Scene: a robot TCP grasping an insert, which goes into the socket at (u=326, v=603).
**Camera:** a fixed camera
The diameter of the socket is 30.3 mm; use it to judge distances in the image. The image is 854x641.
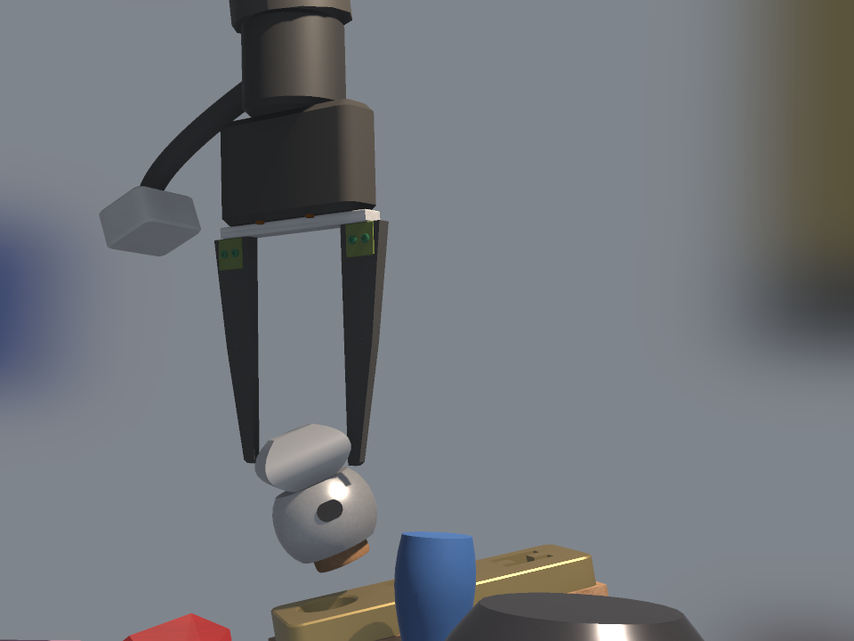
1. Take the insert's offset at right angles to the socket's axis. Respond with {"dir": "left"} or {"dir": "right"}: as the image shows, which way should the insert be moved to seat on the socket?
{"dir": "left"}

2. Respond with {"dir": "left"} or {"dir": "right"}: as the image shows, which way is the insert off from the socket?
{"dir": "right"}

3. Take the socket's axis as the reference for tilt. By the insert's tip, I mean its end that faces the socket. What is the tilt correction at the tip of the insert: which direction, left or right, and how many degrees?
Left, 13°

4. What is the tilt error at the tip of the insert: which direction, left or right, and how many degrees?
Right, 13°

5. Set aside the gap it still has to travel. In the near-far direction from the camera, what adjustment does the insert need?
Move it nearer the camera.

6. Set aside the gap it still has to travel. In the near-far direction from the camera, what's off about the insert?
It's too far from the camera.

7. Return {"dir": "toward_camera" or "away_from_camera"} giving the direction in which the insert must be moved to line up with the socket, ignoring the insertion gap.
{"dir": "toward_camera"}
